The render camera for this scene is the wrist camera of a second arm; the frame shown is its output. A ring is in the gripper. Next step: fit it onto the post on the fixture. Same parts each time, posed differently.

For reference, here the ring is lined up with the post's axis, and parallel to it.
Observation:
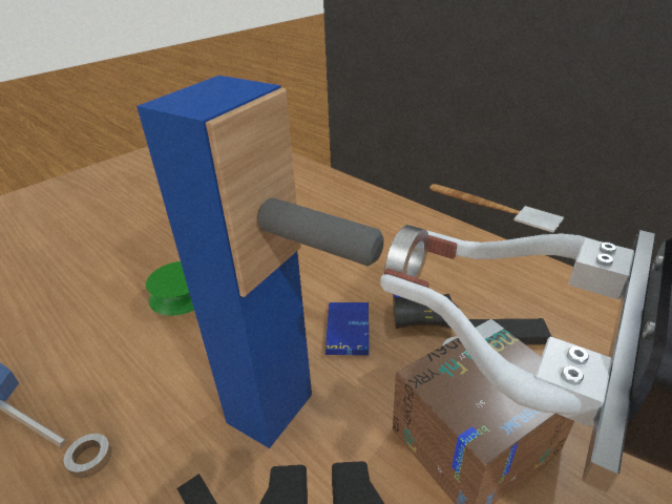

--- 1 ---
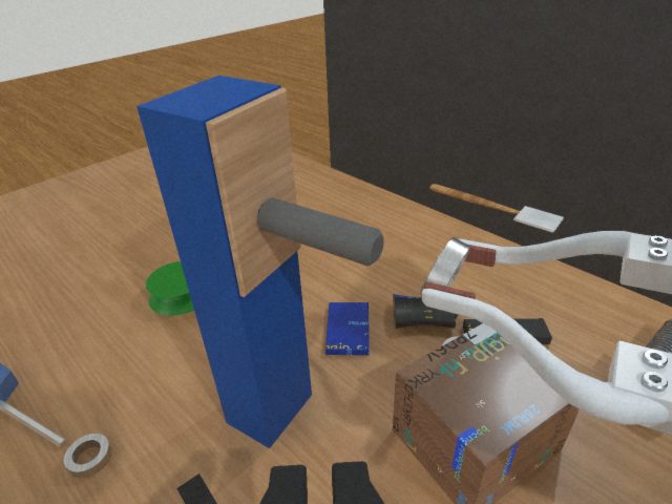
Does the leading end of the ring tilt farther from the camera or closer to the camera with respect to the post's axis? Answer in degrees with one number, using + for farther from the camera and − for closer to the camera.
-8.7
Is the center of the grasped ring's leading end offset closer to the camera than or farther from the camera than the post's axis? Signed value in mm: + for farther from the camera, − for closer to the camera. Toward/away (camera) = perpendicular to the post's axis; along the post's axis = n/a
-3
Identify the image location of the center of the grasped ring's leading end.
(436, 267)
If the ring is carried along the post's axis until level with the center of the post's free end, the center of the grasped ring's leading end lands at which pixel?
(374, 247)
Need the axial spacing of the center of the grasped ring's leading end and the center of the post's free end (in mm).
25 mm

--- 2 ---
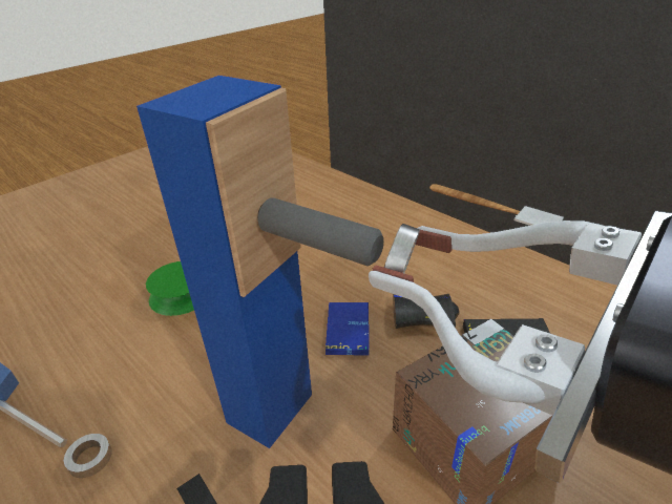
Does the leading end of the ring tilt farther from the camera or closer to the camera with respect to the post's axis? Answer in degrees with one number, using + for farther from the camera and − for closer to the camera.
-15.9
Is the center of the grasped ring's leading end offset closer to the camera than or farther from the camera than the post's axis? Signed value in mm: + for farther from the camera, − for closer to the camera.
0
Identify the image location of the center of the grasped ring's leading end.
(391, 253)
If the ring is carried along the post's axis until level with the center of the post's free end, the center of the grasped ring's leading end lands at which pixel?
(377, 248)
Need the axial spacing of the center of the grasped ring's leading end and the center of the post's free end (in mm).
6 mm

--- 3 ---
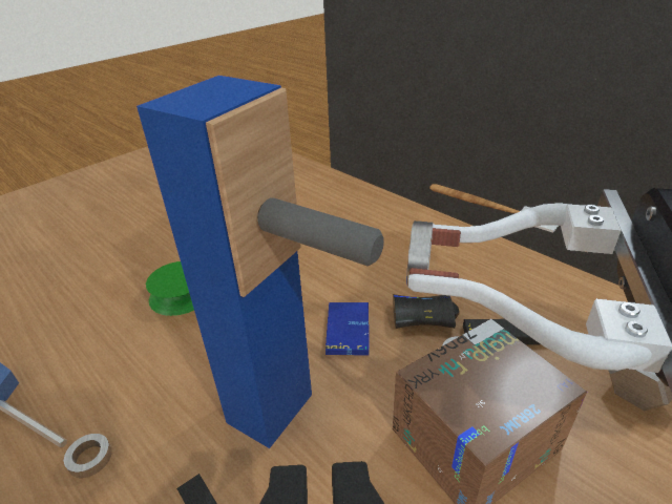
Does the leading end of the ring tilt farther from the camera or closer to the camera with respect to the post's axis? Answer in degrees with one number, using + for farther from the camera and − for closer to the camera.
-14.4
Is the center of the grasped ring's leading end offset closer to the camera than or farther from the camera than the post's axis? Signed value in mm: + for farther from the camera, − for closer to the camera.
-2
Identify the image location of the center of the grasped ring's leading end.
(410, 253)
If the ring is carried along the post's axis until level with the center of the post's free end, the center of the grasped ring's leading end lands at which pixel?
(376, 243)
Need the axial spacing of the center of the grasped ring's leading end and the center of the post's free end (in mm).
14 mm

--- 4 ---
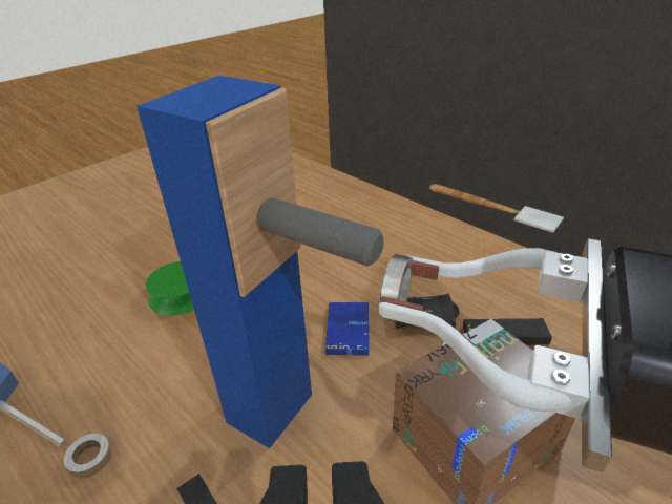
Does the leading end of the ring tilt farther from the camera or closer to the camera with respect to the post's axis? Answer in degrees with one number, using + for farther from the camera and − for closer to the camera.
-7.0
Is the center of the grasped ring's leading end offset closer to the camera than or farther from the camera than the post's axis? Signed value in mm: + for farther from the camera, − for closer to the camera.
17
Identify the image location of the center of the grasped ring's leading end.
(389, 282)
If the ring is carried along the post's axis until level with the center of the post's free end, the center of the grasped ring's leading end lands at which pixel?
(382, 280)
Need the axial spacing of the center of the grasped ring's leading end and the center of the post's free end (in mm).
3 mm
